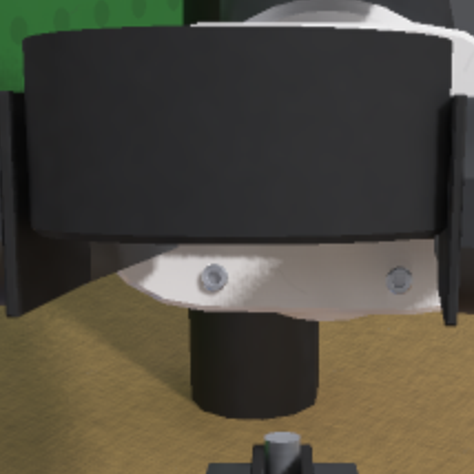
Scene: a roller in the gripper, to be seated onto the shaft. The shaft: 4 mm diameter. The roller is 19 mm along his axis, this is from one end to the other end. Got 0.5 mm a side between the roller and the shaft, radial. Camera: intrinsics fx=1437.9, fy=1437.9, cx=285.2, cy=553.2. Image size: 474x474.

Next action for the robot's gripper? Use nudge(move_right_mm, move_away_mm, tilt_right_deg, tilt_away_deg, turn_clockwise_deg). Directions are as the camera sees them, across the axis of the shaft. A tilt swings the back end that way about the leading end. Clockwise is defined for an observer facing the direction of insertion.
nudge(4.4, -3.6, 0, -6, 0)
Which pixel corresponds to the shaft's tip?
(282, 437)
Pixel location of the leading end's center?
(239, 232)
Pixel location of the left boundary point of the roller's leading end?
(33, 232)
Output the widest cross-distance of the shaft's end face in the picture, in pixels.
36
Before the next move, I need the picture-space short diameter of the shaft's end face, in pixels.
11
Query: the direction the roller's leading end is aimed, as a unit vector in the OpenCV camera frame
[0.00, 0.96, 0.27]
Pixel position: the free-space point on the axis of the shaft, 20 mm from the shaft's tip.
(282, 252)
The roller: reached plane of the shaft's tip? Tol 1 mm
No
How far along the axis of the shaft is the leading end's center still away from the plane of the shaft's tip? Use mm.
21.5 mm
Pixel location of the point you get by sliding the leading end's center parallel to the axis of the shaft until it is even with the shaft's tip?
(242, 427)
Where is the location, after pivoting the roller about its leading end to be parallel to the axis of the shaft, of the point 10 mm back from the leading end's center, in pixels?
(238, 134)
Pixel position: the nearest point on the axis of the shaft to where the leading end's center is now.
(282, 238)
